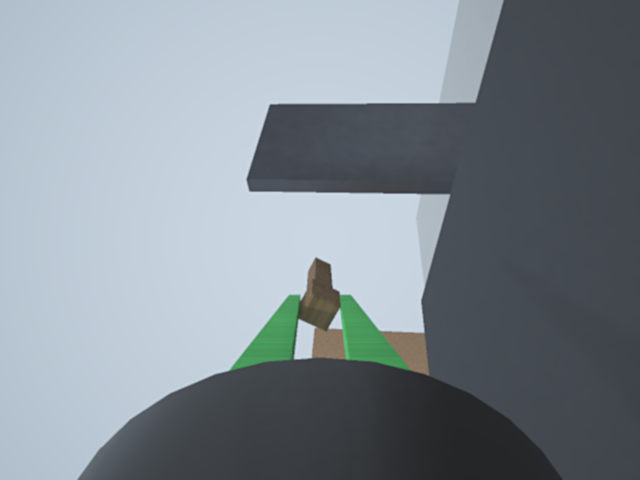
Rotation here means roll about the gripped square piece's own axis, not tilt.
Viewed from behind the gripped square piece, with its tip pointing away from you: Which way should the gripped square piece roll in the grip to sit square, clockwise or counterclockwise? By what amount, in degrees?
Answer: 27 degrees counterclockwise

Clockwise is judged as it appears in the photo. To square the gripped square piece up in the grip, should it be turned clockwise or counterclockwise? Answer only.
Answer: Counterclockwise

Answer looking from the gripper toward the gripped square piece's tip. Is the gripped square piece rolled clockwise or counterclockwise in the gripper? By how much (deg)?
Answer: 27 degrees clockwise

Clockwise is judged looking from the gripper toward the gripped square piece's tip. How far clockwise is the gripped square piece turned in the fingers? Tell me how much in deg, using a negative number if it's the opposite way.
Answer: 27

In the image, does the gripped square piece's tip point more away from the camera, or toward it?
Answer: Away
